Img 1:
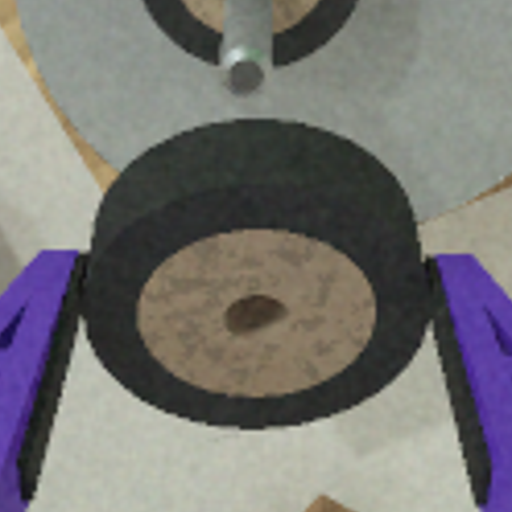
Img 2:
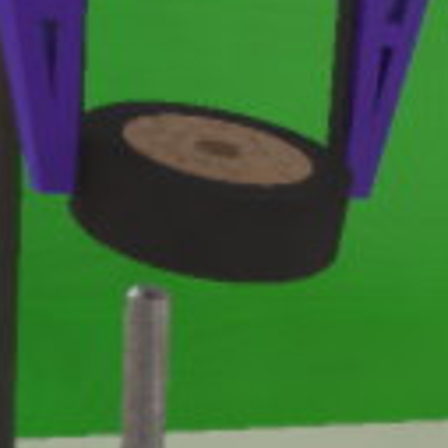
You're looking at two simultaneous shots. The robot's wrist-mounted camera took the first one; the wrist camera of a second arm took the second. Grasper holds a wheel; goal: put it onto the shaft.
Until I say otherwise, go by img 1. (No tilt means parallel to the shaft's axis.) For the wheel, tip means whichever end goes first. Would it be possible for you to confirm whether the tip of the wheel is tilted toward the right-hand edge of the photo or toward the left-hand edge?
It is tilted toward the left-hand edge.
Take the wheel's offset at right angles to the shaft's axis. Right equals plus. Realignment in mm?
-2 mm
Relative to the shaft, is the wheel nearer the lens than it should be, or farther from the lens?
Farther
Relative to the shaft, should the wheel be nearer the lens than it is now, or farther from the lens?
Nearer
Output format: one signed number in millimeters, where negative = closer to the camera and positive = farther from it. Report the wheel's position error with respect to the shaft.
17
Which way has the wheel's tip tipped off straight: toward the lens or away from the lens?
Toward the lens, by 13°.
